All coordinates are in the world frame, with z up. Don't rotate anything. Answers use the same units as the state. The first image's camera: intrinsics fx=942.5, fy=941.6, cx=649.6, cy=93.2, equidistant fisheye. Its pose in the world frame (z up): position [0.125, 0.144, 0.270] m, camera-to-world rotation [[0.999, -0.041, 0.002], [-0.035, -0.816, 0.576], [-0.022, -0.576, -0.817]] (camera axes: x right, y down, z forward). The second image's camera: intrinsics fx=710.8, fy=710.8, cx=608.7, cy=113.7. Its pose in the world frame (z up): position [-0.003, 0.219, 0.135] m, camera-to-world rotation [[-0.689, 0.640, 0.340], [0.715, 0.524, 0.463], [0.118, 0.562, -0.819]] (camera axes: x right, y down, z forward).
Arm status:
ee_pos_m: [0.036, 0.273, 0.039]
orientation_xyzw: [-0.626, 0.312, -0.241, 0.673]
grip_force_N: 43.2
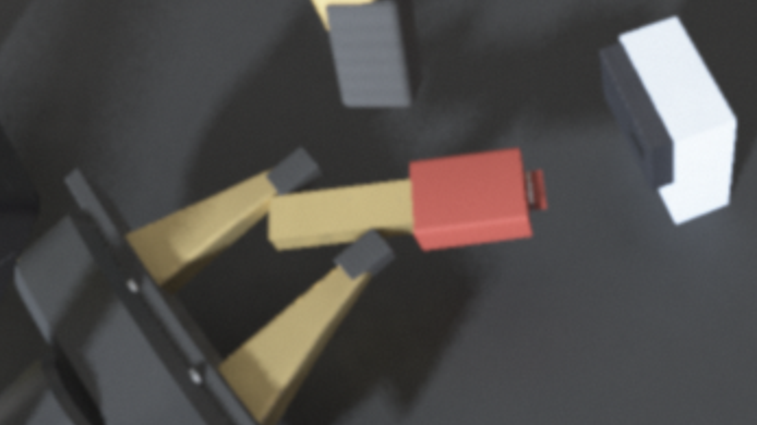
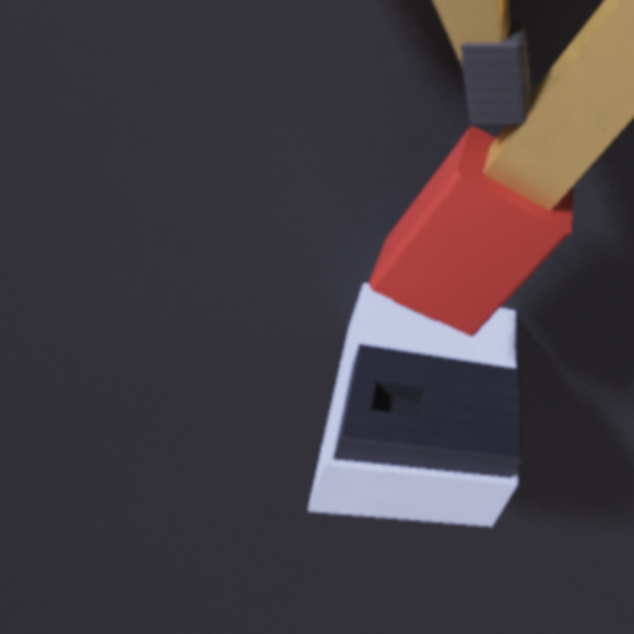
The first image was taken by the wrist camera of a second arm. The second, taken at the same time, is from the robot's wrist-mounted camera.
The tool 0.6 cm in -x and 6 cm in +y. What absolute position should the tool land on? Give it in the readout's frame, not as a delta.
[0.030, 0.333, 0.039]
